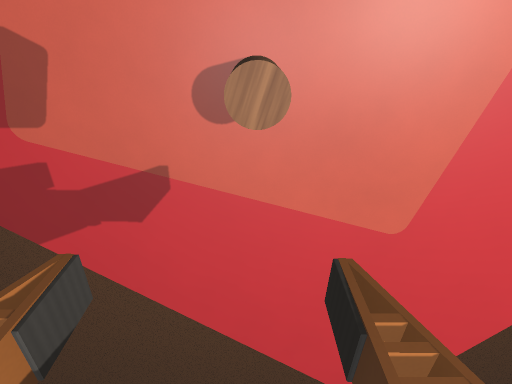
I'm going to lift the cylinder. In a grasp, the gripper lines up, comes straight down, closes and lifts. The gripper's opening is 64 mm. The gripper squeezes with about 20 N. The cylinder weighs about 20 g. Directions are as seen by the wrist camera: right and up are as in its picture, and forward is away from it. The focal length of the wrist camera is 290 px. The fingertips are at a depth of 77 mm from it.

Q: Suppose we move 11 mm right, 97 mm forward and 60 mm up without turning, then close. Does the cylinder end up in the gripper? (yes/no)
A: no

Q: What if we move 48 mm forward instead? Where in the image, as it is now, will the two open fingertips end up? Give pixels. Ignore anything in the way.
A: [152, 244] and [300, 246]

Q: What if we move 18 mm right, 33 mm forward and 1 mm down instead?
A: [186, 253] and [354, 255]
